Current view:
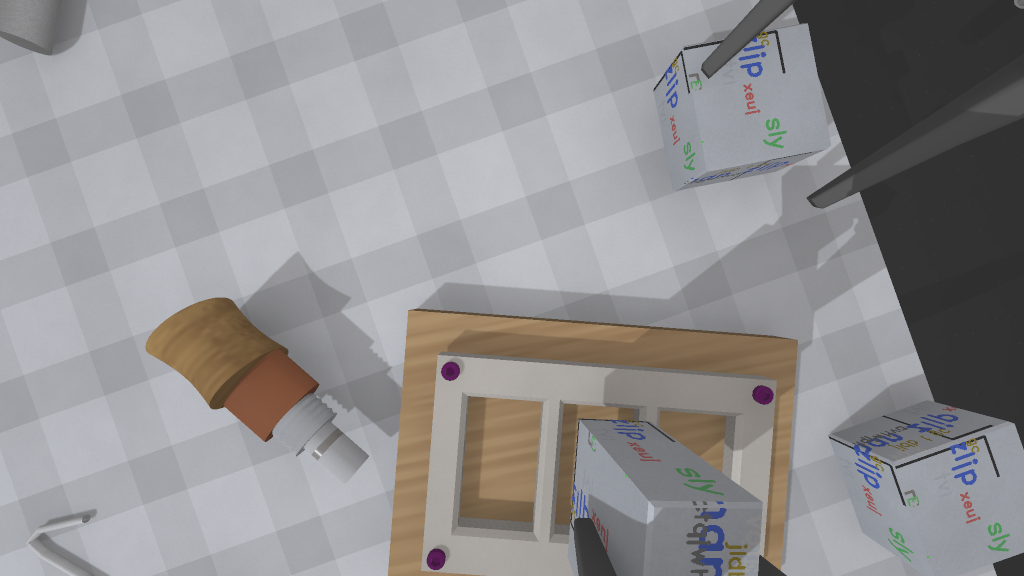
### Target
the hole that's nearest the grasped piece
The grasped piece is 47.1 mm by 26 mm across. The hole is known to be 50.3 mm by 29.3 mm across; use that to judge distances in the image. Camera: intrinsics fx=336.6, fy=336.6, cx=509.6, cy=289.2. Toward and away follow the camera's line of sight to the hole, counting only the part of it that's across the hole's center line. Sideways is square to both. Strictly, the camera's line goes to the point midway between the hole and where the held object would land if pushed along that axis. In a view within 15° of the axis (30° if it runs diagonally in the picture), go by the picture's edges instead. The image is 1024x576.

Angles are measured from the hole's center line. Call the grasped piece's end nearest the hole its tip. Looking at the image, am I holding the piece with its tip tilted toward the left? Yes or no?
Yes
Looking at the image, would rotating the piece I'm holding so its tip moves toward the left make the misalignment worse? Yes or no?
Yes
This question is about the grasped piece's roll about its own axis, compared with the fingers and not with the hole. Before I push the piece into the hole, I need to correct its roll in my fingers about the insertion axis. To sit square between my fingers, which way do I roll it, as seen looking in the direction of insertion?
Counterclockwise
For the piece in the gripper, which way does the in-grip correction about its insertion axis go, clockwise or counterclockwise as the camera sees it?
counterclockwise
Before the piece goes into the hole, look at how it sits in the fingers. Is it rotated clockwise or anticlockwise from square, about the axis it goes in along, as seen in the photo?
It's rotated clockwise from square.
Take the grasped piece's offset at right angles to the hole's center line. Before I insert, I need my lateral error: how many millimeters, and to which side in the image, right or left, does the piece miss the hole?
1.3 mm, right
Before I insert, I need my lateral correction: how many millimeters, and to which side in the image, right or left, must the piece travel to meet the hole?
1.3 mm, left
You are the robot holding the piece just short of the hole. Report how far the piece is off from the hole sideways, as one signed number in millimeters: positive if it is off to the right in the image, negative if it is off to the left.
+1.3 mm
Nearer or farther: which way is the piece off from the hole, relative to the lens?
Nearer
